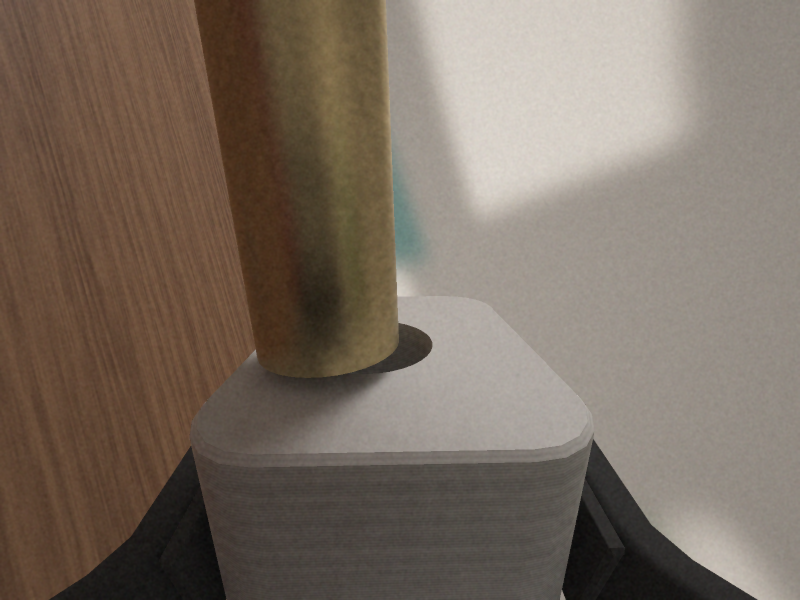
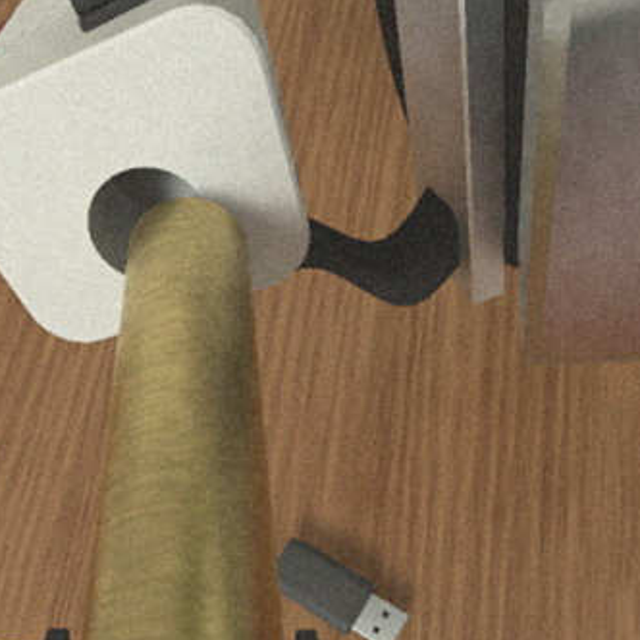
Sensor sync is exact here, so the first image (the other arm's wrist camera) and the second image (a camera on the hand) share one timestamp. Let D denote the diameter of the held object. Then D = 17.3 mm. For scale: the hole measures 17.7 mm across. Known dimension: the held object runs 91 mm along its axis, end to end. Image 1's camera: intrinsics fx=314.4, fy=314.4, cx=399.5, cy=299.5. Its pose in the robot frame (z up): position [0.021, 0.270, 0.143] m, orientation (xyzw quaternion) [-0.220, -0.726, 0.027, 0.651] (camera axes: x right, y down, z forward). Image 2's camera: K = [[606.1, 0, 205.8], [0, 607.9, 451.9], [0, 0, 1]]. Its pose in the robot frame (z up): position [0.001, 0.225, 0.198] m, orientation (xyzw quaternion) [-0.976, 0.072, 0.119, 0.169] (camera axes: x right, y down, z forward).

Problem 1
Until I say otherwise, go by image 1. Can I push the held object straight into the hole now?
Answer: Not yet. Move the held object 5.2 mm right and 3.6 mm away from the camera. Then slide it straight in.
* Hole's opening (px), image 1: (370, 342)
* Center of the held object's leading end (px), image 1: (331, 342)
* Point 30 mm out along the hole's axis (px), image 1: (362, 102)
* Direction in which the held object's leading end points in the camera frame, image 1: [0.03, 0.96, 0.28]
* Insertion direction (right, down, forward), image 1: [0.00, 0.96, 0.28]
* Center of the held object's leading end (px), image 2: (188, 253)
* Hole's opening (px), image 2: (149, 228)
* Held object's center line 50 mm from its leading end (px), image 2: (184, 563)
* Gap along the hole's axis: 2.0 mm
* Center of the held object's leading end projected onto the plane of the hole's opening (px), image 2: (189, 246)
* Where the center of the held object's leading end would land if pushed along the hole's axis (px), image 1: (332, 356)

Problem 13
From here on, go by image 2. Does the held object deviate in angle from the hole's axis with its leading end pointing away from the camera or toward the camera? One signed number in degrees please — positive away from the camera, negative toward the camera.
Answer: -2
